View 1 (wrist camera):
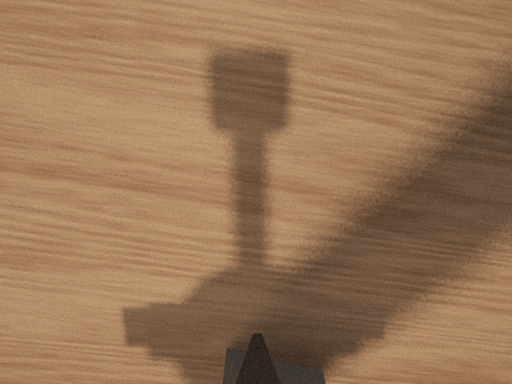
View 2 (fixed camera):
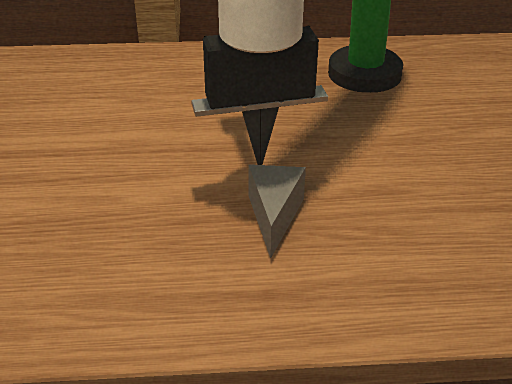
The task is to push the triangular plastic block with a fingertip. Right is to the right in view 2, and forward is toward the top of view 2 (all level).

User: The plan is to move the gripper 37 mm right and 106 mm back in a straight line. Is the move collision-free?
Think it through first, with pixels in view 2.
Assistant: Path of the gripper's tip: (259, 165) to (303, 238)
Height above the table: 19 mm to 19 mm
After 24 mm, a finger hits the triangular plastic block at (262, 165).
Answer: No
